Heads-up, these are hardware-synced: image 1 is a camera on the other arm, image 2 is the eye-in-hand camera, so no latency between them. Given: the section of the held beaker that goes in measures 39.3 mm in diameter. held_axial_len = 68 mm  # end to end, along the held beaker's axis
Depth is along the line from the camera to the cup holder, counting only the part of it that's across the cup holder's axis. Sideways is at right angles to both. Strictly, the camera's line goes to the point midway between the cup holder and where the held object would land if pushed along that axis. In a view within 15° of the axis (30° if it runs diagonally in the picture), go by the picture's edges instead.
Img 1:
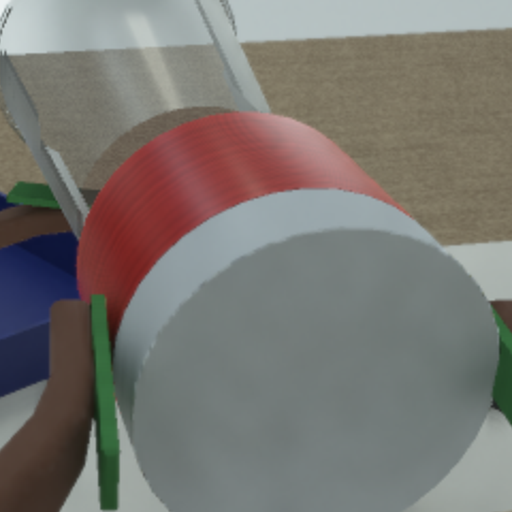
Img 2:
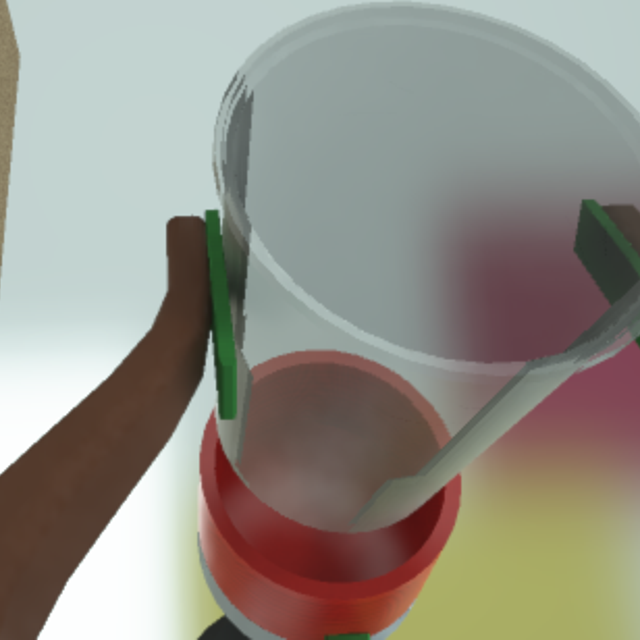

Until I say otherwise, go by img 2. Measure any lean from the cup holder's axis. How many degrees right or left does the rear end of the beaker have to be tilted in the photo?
5° left.

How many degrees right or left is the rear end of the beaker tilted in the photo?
5° right.

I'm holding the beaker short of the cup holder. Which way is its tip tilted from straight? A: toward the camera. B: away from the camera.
A

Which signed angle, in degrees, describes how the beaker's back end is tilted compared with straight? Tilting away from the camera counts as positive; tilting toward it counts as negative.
+2°

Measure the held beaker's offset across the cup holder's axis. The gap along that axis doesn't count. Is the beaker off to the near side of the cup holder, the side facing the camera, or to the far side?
near

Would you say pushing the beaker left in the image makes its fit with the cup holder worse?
Yes

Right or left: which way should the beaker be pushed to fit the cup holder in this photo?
It should be pushed to the right.

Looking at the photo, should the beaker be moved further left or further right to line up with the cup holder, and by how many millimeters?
Further right, 1.5 mm
